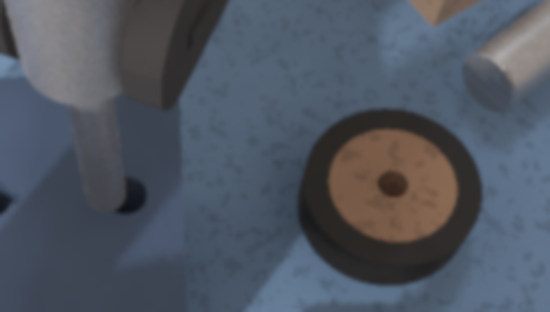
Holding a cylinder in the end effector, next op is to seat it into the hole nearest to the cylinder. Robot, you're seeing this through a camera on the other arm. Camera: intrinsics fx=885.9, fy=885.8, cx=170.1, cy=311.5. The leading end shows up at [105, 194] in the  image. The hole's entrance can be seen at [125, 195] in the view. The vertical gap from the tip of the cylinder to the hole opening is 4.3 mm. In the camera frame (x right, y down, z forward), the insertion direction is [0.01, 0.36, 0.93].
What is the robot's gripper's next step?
Shift the cylinder 3.2 mm right and 1.7 mm farther from the camera. Then guide it straight in.
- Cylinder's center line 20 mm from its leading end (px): [94, 126]
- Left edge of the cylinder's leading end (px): [85, 196]
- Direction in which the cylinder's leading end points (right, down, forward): [0.01, 0.35, 0.94]
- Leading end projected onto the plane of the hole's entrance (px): [107, 206]
